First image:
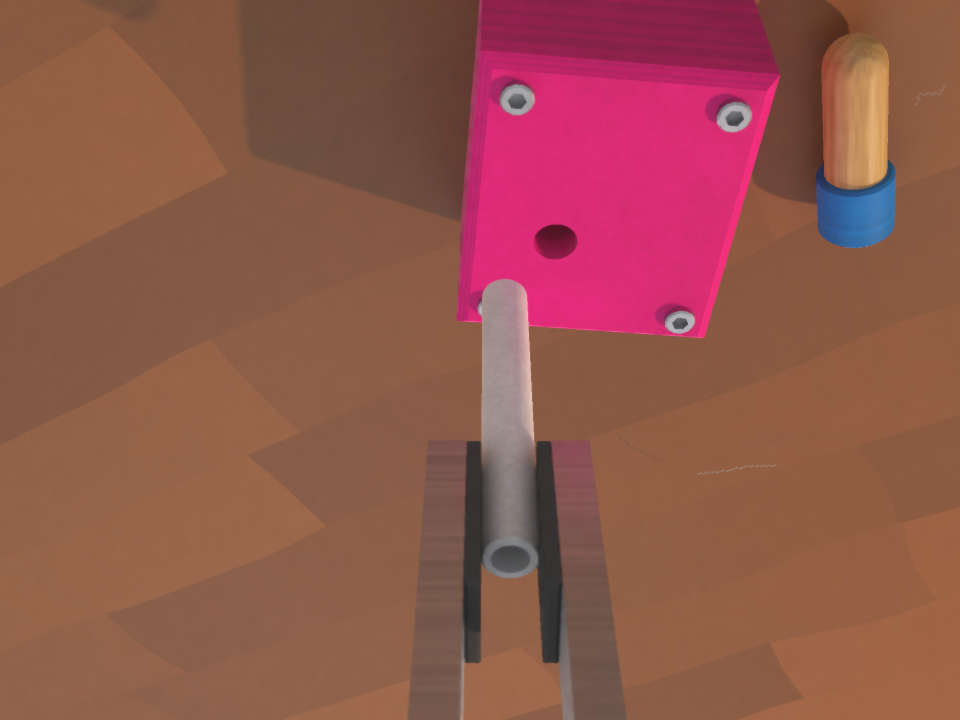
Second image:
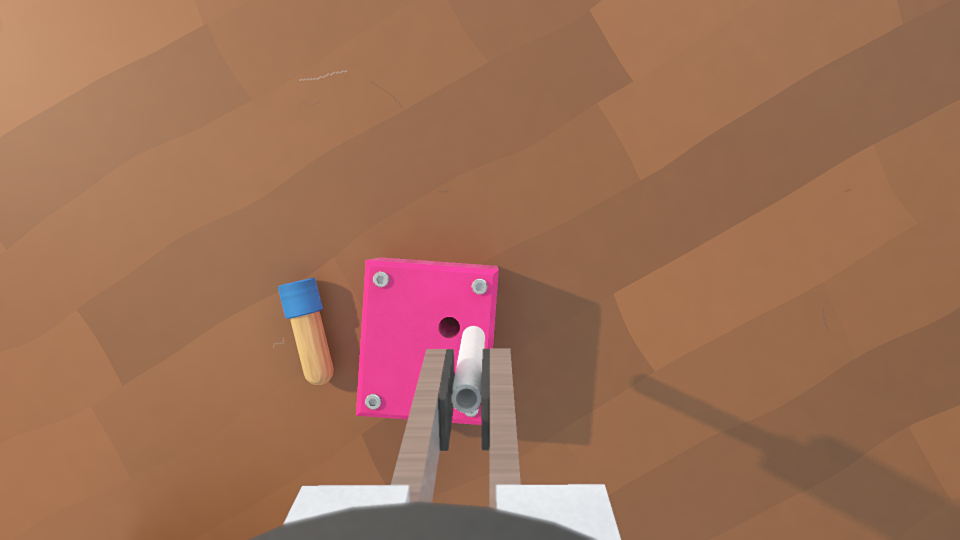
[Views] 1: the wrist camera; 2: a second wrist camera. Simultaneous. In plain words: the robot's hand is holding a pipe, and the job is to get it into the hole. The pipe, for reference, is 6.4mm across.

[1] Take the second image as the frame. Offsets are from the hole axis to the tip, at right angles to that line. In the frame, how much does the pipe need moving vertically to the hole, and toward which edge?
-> 0.7 mm, toward the top edge

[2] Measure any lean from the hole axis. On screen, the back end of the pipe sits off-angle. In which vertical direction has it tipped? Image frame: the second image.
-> Down

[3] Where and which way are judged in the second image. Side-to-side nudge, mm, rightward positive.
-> -7.8 mm
